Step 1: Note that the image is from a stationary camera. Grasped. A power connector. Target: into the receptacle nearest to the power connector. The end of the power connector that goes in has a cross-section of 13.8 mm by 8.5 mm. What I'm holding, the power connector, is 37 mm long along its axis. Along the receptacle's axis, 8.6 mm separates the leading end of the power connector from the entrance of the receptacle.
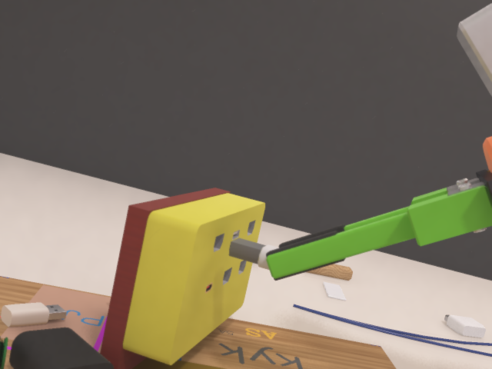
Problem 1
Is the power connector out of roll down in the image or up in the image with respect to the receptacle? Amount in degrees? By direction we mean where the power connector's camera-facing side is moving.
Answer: 0 degrees
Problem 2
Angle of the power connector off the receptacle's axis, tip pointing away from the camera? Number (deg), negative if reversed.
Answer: 0
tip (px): [233, 246]
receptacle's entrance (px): [218, 242]
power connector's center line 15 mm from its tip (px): [258, 254]
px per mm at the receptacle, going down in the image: 1.8
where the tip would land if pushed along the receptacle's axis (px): [218, 242]
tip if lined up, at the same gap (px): [233, 246]
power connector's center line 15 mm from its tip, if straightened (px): [258, 254]
